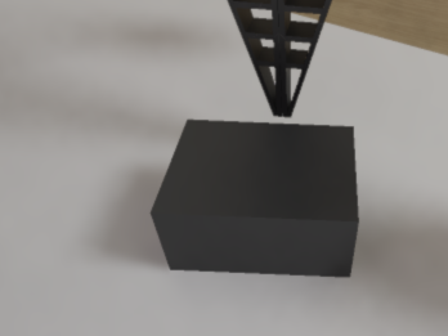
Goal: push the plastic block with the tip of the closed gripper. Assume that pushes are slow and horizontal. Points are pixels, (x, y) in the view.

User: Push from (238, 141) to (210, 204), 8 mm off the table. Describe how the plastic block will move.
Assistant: It slides, and turns counterclockwise by about 30° (seen from above).
